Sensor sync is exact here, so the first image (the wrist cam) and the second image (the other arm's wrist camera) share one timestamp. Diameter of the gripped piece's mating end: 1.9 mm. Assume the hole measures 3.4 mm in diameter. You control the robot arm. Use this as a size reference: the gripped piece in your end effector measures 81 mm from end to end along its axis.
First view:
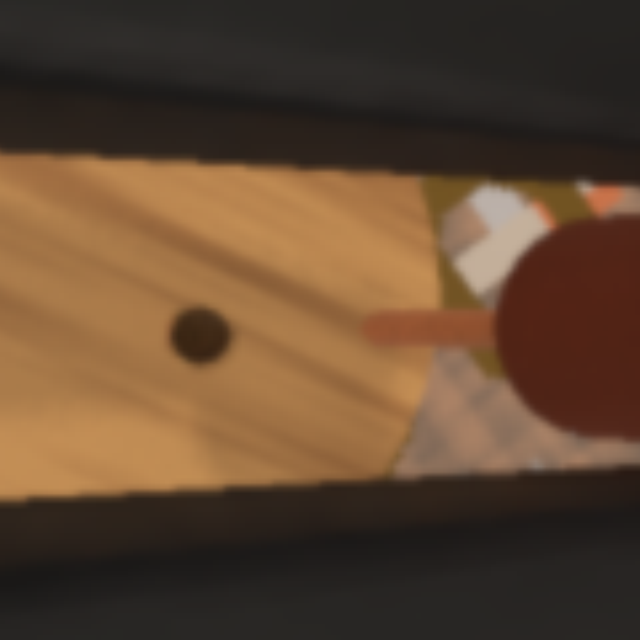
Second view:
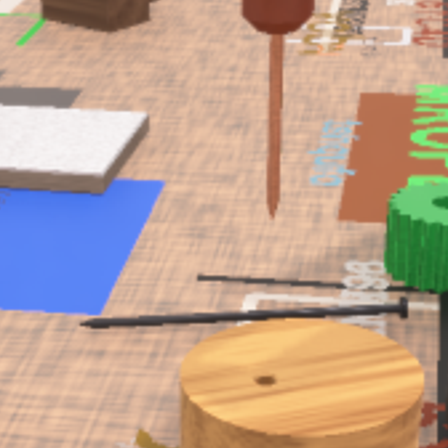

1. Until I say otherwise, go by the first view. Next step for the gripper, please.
It's lined up and straight, so push it straight in.
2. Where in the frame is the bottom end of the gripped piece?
(362, 329)
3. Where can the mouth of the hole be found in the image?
(203, 335)
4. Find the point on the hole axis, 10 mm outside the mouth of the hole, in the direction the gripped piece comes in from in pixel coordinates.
(258, 335)
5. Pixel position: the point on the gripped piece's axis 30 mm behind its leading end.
(604, 327)
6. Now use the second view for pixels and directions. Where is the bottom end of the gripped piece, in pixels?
(272, 219)
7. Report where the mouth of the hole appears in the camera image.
(265, 379)
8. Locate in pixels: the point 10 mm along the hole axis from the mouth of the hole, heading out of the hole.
(267, 323)
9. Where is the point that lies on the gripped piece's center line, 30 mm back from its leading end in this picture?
(277, 13)
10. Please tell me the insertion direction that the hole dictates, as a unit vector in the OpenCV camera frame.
[0.02, 0.84, 0.54]
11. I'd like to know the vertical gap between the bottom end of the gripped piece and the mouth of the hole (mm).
27.2 mm
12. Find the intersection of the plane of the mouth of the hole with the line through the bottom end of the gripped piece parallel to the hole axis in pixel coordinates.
(268, 379)
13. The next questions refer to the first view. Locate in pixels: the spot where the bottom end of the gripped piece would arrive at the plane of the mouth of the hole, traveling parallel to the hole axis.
(200, 329)
